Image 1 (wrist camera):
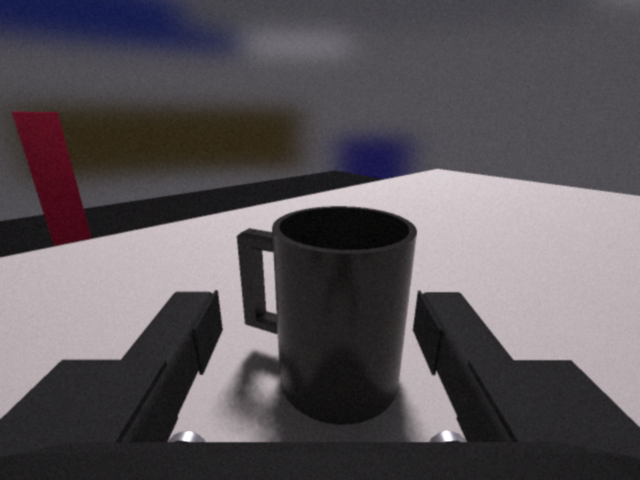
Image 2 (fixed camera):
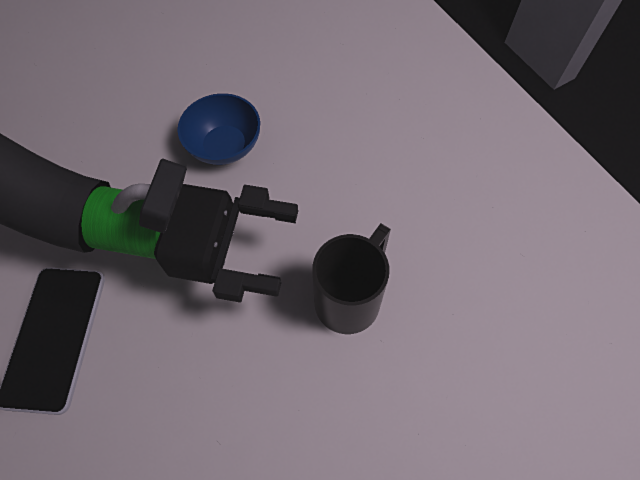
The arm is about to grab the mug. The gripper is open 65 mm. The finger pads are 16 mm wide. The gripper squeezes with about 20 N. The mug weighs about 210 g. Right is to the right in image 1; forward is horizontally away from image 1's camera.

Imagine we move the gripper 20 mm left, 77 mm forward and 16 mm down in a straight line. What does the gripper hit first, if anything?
The mug
